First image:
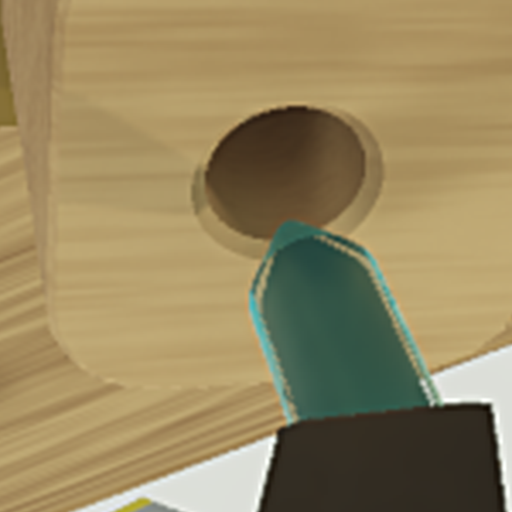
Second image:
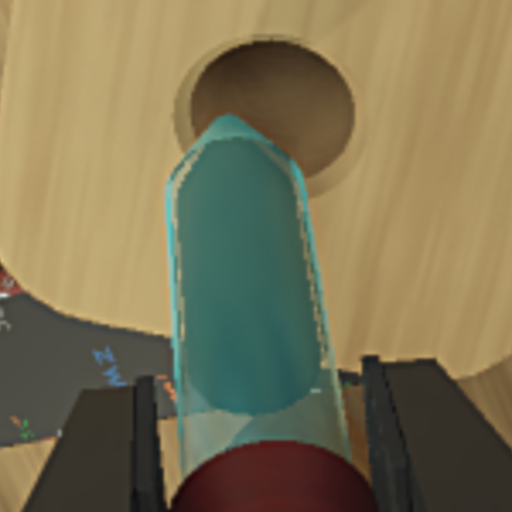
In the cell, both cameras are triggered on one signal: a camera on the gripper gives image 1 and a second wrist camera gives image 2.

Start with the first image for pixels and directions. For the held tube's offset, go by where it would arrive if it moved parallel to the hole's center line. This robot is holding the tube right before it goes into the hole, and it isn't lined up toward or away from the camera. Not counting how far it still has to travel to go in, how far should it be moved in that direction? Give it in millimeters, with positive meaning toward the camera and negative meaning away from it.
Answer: +3.4 mm
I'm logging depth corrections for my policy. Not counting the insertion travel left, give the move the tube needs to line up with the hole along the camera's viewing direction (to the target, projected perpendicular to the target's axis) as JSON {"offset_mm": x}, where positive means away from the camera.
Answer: {"offset_mm": -3.4}
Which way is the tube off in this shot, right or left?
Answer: It's off to the left.
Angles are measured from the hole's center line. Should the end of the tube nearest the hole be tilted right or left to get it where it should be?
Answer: right
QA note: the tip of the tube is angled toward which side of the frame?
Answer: Left
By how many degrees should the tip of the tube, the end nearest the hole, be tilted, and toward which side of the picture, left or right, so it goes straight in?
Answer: 2.4° to the right
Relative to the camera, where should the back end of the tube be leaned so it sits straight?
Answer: Away from the camera
